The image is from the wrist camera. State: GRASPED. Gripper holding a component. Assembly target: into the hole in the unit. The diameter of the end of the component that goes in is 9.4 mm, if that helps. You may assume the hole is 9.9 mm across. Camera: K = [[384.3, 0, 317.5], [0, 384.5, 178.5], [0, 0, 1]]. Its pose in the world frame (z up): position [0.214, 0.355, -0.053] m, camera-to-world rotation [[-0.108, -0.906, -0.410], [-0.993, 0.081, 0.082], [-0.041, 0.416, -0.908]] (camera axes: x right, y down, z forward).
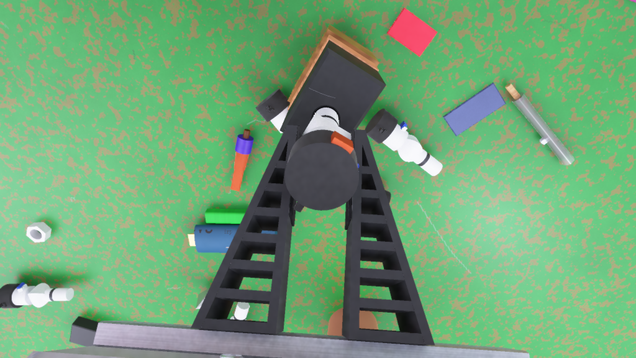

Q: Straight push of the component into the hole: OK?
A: Yes. It's lined up and straight, so push it straight in.
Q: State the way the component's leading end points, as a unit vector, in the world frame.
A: [0.00, 0.00, -1.00]
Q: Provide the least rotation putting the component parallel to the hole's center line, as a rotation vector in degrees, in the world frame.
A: [0, 0, 0]
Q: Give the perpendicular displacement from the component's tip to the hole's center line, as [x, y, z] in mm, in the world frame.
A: [0.0, 0.1, 0.0]
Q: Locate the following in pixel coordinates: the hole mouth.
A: [325, 119]
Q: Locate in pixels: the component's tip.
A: [325, 119]
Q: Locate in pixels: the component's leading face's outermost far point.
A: [324, 131]
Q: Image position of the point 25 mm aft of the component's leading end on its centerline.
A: [324, 142]
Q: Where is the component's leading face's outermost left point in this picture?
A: [313, 118]
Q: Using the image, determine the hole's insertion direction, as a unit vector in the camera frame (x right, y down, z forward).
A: [0.04, -0.42, 0.91]
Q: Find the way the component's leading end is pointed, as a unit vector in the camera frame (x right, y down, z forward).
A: [0.04, -0.42, 0.91]
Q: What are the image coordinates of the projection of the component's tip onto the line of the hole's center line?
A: [325, 119]
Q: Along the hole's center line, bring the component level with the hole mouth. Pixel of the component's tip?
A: [325, 119]
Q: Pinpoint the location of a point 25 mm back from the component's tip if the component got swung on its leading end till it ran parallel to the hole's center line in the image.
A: [324, 142]
